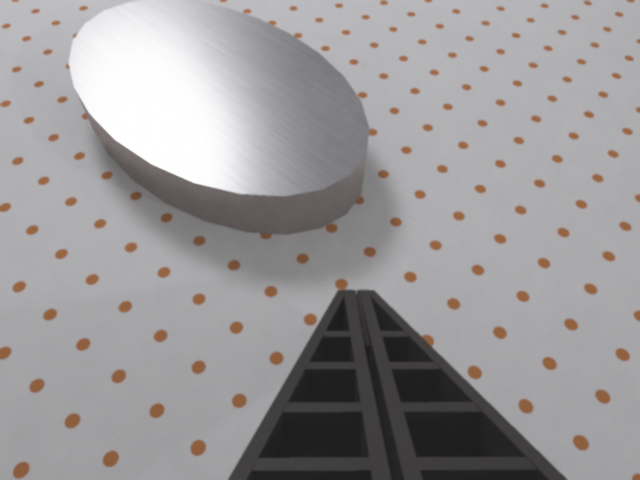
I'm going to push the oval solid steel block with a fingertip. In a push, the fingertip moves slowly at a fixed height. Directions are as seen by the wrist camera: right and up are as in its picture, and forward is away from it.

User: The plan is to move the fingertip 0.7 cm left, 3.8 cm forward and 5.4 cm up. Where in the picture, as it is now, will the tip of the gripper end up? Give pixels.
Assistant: [325, 130]

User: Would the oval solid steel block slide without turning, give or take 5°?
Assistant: No
